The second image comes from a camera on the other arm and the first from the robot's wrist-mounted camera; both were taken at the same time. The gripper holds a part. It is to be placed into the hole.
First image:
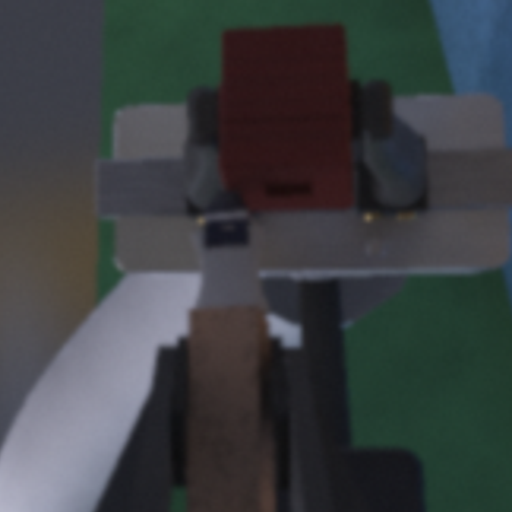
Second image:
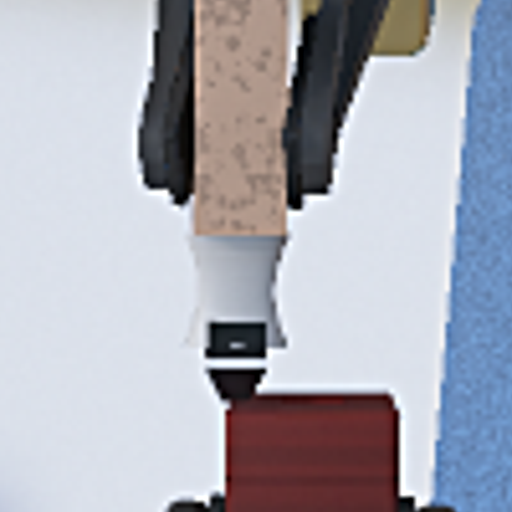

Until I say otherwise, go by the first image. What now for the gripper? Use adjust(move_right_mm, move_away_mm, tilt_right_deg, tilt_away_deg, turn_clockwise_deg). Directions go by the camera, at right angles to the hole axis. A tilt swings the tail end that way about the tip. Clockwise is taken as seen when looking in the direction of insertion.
adjust(8.9, -1.2, -1, -2, 6)

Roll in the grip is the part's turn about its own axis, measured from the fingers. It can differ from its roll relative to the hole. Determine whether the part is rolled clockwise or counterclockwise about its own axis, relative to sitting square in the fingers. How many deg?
Hard to tell from this view: probably between 6° clockwise and 28° counterclockwise. A closer look or another angle would help.

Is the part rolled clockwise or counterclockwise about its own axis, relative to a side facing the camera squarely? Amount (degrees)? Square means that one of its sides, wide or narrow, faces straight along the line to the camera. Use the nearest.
Hard to tell from this view: probably between 12° clockwise and 22° counterclockwise. A closer look or another angle would help.
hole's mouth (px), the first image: [287, 189]
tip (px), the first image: [229, 193]
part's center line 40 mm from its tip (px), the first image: [231, 464]
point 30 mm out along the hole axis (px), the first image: [289, 387]
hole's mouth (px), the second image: [312, 401]
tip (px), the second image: [234, 399]
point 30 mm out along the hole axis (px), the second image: [313, 138]
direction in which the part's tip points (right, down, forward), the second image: [-0.02, 0.99, 0.10]
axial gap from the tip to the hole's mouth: 0.2 mm
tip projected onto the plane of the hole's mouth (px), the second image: [234, 401]
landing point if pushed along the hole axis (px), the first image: [229, 192]

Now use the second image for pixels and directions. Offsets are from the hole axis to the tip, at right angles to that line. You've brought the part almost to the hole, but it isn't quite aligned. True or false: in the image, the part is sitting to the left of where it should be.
True

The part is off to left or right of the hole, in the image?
Left
